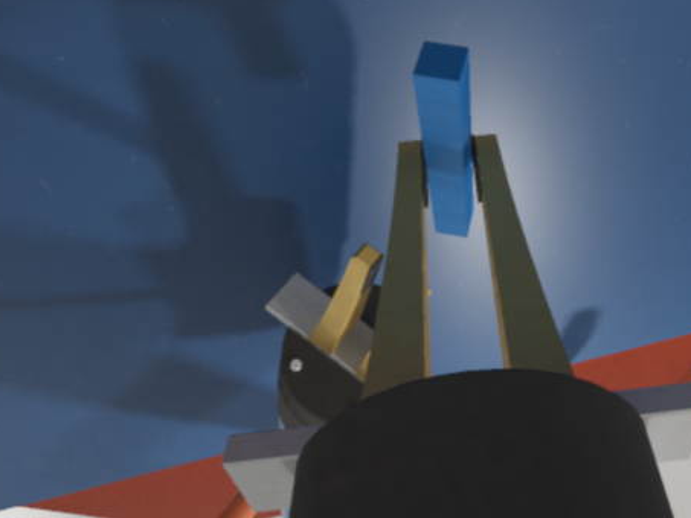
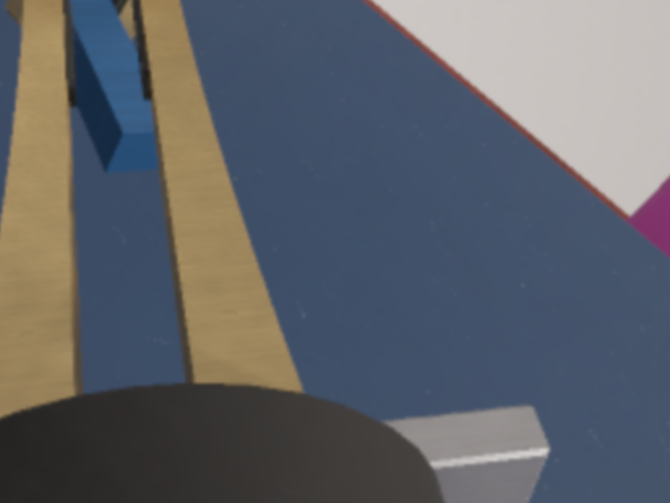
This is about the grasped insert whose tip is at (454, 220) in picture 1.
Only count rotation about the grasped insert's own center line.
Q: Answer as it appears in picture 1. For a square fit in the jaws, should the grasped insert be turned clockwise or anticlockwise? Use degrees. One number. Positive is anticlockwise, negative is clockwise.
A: 17
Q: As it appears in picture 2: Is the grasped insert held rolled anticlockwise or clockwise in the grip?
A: Anticlockwise
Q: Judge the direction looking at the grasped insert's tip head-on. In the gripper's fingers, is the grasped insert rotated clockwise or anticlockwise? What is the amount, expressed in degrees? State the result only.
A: Anticlockwise, 17 degrees
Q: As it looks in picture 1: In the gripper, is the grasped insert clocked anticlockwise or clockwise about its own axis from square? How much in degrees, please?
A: Clockwise, 17 degrees
